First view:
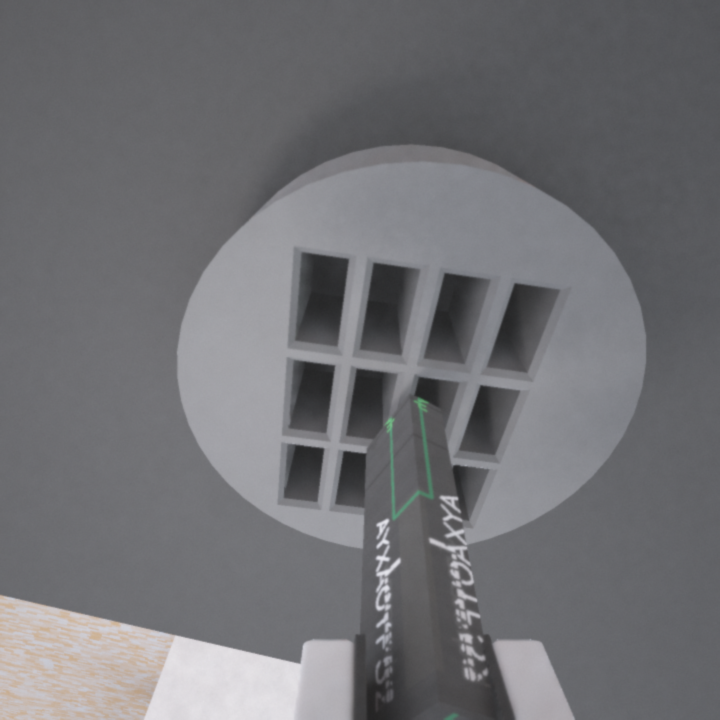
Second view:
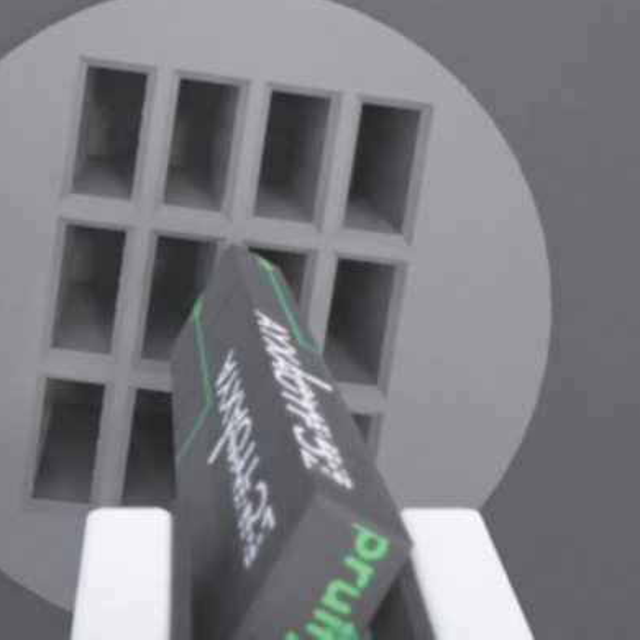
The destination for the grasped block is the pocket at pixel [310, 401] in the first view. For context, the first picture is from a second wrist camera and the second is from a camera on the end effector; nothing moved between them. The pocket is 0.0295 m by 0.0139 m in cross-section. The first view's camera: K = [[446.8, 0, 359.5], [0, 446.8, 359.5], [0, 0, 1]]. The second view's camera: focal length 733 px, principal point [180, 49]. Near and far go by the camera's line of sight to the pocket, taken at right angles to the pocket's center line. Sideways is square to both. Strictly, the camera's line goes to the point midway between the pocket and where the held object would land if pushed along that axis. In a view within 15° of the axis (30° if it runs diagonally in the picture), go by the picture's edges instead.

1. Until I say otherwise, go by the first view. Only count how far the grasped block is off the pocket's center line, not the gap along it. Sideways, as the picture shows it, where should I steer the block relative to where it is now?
Further left
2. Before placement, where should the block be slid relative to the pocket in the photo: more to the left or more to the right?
It should be slid more to the left.
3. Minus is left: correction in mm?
-32 mm
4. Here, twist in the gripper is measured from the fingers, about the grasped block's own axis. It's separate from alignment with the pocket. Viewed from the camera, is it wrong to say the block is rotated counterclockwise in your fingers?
Yes
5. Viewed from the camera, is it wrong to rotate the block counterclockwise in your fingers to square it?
No
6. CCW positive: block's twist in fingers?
-29°
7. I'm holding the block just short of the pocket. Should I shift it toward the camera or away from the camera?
I should shift it toward the camera.
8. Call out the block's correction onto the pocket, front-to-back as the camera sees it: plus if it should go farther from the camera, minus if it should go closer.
-5 mm
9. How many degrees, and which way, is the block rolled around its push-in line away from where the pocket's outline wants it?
21° clockwise.
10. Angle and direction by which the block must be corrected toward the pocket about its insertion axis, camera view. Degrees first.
21° counterclockwise
